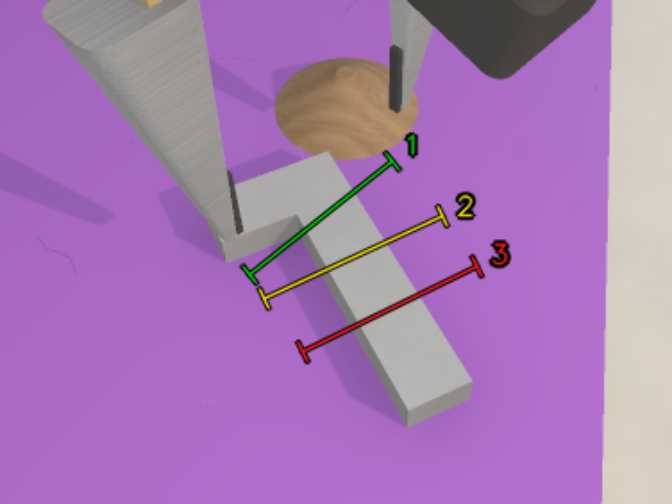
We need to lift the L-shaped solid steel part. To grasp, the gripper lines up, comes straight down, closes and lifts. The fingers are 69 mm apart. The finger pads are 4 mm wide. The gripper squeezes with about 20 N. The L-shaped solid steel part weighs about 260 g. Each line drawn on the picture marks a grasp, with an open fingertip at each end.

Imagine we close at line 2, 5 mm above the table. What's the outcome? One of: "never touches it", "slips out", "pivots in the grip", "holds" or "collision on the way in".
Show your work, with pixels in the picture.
Open fingertips: (264, 298) and (442, 216)
Way in: clear.
The fingers overlap it by 7 mm from their tips.
Width at the pads: 21 mm
Once gripped, the pads press on it head-on.
Weight: about 260 g
Center of mass: (339, 264), 5 mm horizontally from the middle of where it's gripped
The pads can hold that.
Answer: holds
